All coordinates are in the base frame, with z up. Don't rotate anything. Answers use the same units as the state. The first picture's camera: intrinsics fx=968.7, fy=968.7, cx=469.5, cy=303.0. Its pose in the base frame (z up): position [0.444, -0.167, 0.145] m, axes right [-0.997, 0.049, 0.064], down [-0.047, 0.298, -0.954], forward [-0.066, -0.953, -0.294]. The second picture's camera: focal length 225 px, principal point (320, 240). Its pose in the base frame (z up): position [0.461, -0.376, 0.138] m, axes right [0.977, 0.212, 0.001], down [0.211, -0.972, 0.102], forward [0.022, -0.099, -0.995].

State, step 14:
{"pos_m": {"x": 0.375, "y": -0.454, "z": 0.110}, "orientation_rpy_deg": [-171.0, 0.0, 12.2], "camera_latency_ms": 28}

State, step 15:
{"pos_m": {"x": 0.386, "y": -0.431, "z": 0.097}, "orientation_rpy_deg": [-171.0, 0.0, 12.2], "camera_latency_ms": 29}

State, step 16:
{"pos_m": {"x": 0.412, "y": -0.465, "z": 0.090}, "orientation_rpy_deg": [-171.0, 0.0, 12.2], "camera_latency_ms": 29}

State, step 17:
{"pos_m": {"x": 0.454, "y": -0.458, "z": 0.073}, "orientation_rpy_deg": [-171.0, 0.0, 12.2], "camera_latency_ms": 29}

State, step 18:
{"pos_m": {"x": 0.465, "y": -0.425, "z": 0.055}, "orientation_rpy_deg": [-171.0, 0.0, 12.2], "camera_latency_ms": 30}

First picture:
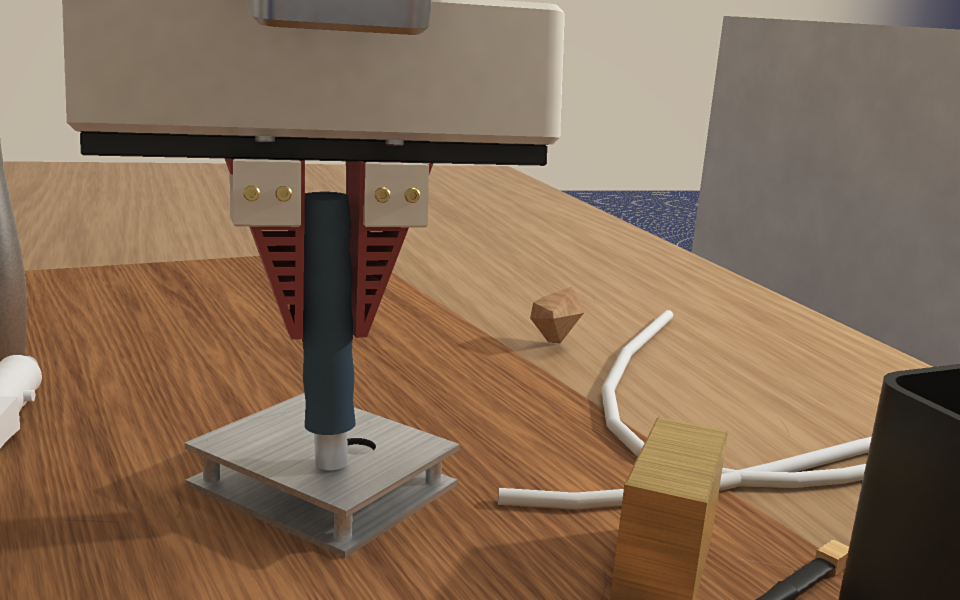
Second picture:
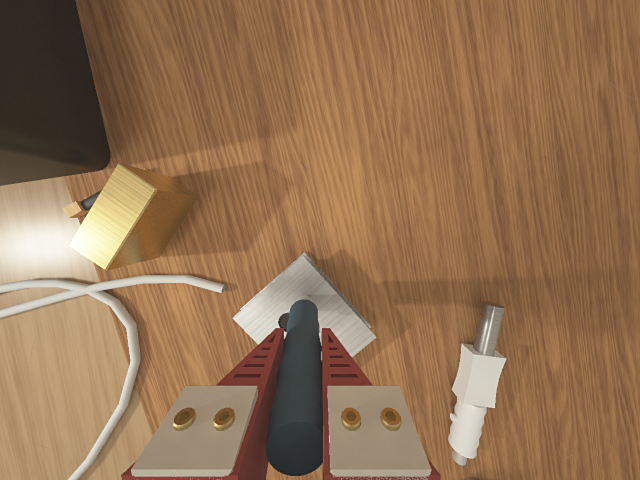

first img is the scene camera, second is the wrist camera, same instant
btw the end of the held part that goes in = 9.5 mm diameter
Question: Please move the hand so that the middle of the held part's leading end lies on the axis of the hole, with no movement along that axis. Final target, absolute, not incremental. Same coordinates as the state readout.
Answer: {"x": 0.458, "y": -0.438, "z": 0.055}
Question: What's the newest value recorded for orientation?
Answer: [-171.0, 0.0, 12.2]
